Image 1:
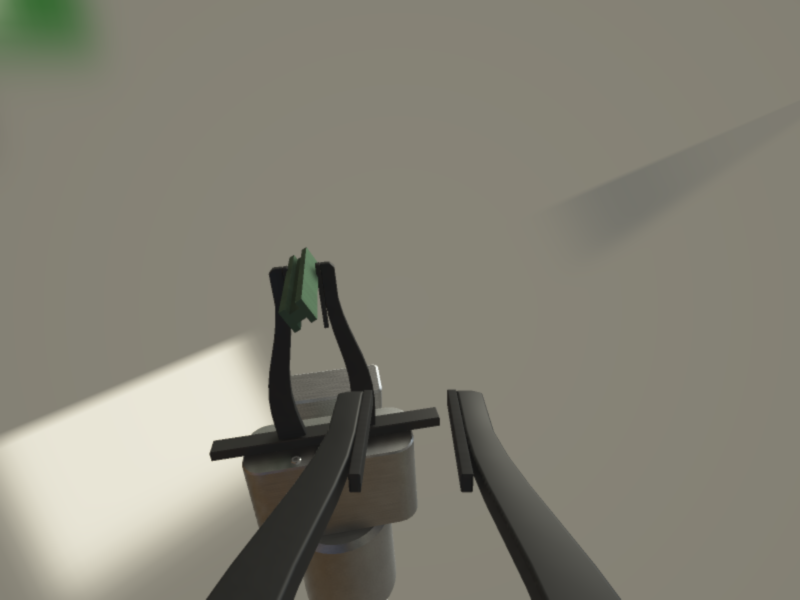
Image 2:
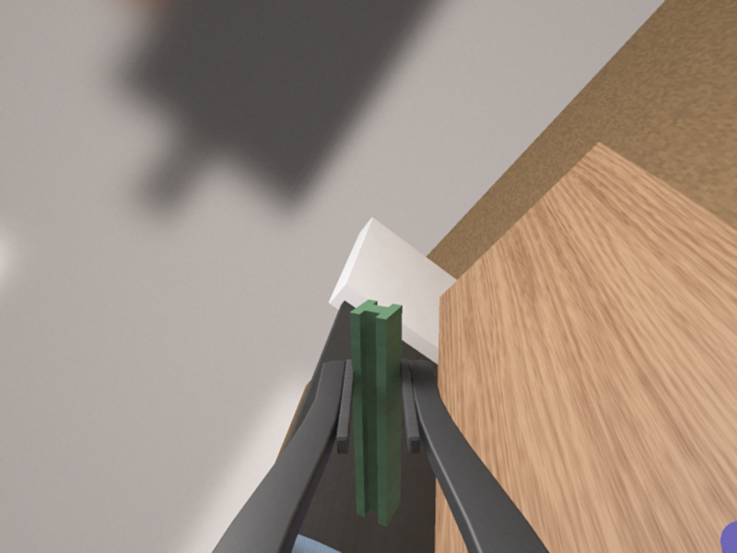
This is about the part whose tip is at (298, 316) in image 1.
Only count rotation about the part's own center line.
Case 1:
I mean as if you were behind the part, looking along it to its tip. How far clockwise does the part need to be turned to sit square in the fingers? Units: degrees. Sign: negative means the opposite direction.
-27
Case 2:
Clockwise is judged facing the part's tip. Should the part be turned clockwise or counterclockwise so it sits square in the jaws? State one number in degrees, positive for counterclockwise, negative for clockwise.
-27
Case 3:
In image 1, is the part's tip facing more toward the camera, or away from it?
toward
